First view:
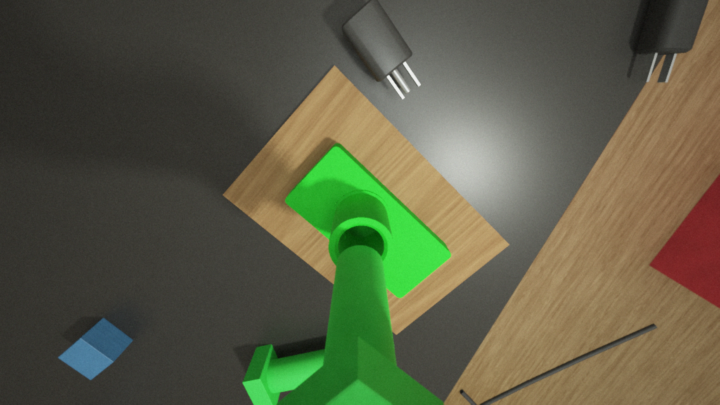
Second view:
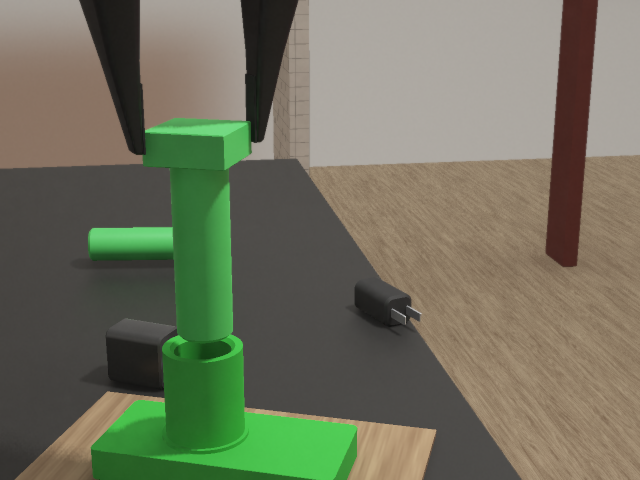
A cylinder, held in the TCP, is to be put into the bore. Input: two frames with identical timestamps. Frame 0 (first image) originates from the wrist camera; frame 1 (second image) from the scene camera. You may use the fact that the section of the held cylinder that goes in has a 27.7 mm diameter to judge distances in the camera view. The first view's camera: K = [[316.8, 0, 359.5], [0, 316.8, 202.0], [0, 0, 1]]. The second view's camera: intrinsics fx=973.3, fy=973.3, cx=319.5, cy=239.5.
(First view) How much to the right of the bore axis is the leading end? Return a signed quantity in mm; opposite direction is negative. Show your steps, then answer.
Leading end at [359, 264], bore at [361, 248]
Gap along the axis ≈ 9.1 mm
Pushed straight in, it lands at [359, 256]
Its miss has a component of 1.5 px to the left
Scale that way ≈ 1.61 px/mm
Offset = 1.5 / 1.61 = 0.9 mm
=> -0.9
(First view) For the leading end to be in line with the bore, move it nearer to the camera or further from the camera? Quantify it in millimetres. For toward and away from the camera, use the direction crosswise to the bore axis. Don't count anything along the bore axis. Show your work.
The first view: leading end at [359, 264], bore at [361, 248]
The second view: leading end at [205, 334], bore at [202, 346]
Let g be the gap along the axis, d the offset away from the first view's camera, and s the offset to the right in the first view
s ≈ -0.9 mm
In the first view it looks 9.7 mm out along the axis: 0.47 g + 0.88 d = 9.7
In the second view it looks 6.0 mm out along the axis: 0.92 g - 0.36 d + 0.15 s = 6.0
Solving: g = 9.1 mm, d = 6.2 mm
=> nearer, 6.2 mm
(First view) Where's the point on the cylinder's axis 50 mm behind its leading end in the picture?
[359, 322]
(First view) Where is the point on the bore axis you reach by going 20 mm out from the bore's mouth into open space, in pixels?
[361, 265]
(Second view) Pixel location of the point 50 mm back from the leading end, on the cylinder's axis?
[201, 237]
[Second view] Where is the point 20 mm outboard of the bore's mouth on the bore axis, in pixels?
[201, 309]
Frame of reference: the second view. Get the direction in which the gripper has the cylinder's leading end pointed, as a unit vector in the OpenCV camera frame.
[0.00, 0.96, 0.29]
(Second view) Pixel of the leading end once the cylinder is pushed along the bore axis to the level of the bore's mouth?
[205, 350]
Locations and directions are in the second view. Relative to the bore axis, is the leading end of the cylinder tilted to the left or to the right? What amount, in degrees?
0 deg
